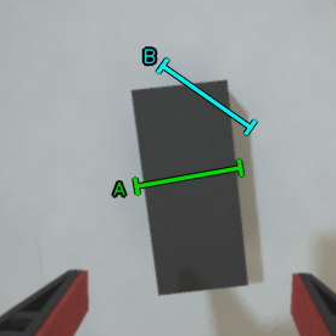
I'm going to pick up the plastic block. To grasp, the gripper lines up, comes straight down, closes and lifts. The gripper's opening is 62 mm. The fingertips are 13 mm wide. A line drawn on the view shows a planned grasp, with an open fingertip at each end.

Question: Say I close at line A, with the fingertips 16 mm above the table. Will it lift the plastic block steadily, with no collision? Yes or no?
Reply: Yes
